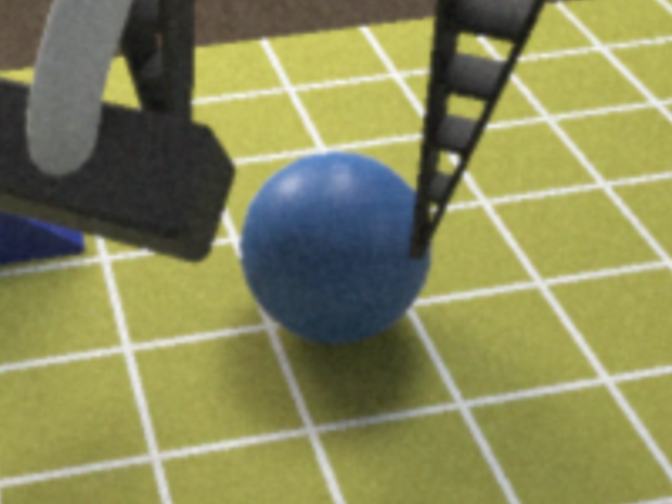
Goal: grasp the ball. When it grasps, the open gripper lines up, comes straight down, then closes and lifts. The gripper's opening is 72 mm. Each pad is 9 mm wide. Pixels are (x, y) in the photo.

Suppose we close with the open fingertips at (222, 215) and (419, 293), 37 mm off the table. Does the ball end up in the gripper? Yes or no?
Yes
